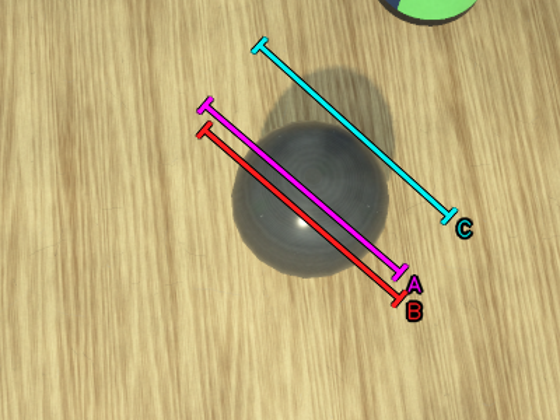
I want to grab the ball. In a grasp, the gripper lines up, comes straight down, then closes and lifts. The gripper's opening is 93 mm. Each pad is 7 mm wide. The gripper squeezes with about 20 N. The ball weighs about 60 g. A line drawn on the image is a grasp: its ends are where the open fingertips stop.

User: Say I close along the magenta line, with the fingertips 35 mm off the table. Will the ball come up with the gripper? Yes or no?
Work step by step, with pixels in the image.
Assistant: Open fingertips: [205, 105] and [400, 272]
Way in: clear.
The fingers overlap it by 22 mm from their tips.
Width at the pads: 55 mm
Once gripped, the pads press on it about 10° from head-on.
Weight: about 60 g
Center of mass: [310, 200], 1 mm horizontally from the middle of where it's gripped
The pads can hold that.
Answer: Yes
